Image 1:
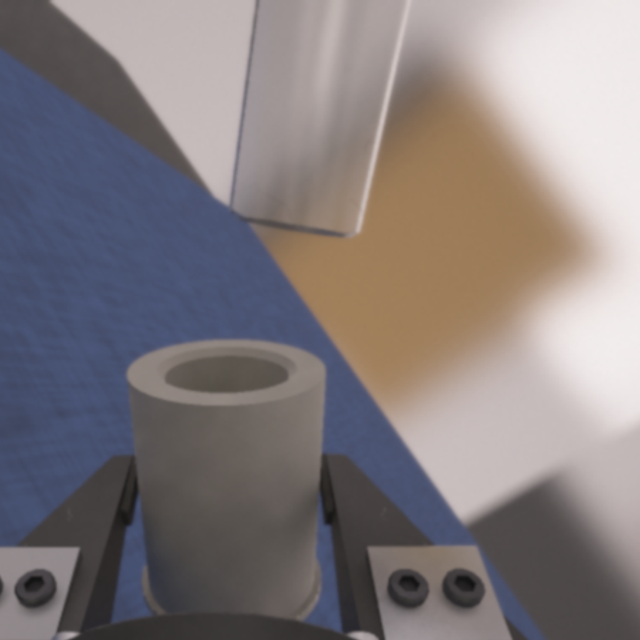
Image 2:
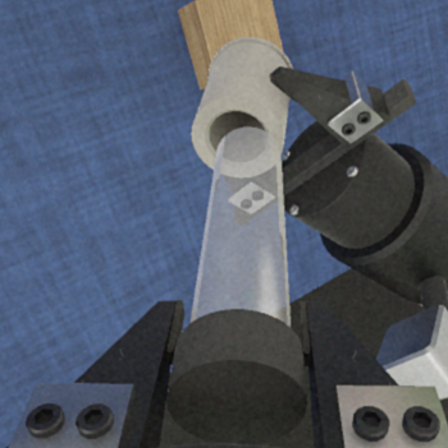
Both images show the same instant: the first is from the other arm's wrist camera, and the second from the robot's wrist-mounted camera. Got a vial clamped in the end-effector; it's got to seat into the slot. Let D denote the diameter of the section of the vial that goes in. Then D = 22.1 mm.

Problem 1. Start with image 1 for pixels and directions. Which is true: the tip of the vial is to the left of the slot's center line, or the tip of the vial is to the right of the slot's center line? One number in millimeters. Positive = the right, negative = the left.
12
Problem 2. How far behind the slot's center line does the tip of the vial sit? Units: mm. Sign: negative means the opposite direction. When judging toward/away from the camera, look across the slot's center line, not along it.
1
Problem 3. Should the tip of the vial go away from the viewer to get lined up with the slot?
no
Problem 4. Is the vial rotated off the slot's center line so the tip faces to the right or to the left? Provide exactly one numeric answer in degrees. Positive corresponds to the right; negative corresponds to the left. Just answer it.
-9
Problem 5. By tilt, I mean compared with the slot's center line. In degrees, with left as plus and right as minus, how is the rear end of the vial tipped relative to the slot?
-9°
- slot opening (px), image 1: (226, 367)
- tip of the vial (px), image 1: (292, 226)
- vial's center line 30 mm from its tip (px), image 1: (330, 11)
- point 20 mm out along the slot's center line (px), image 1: (223, 255)
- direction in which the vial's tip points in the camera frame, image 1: [-0.15, 0.90, 0.41]
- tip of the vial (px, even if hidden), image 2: (248, 156)
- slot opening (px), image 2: (237, 139)
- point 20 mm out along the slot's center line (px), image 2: (230, 169)
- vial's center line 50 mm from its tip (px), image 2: (244, 241)
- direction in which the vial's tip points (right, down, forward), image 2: [0.01, -0.63, 0.77]
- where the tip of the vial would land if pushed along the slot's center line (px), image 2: (256, 119)
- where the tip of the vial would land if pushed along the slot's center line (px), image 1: (289, 364)
